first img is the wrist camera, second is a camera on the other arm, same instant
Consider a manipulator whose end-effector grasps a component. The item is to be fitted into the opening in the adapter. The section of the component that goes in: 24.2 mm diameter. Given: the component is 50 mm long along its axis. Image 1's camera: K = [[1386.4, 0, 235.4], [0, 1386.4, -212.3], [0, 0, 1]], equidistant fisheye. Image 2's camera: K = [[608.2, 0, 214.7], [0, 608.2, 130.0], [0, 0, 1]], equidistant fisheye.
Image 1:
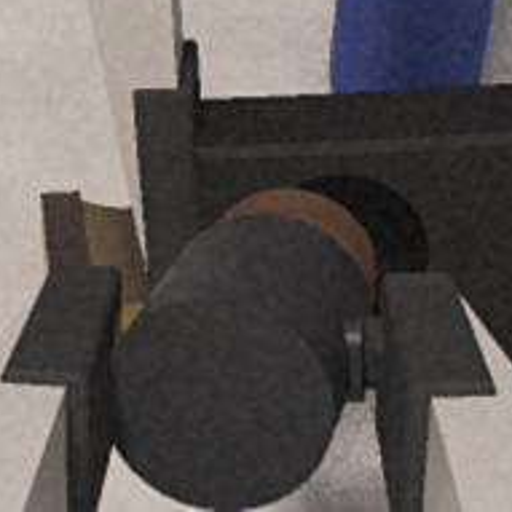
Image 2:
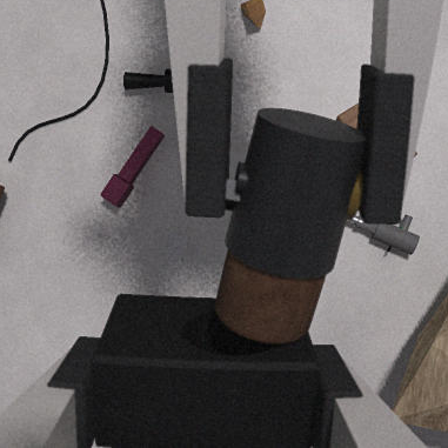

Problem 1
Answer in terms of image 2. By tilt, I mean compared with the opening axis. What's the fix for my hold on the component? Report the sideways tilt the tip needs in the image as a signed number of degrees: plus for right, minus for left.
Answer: 10°
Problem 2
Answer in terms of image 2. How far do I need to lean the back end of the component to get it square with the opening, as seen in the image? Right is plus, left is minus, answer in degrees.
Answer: -10°
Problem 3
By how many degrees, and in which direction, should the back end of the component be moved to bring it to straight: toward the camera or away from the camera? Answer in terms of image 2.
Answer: 6°, away from the camera
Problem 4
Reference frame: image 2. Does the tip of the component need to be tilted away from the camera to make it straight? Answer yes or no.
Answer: no
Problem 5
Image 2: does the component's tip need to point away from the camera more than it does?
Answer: no
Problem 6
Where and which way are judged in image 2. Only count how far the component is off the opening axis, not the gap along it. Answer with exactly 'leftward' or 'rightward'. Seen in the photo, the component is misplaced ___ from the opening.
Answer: rightward
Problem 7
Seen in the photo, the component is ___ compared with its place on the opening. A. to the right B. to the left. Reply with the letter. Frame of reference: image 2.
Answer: A
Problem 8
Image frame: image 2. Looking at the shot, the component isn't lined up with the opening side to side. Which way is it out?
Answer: Right
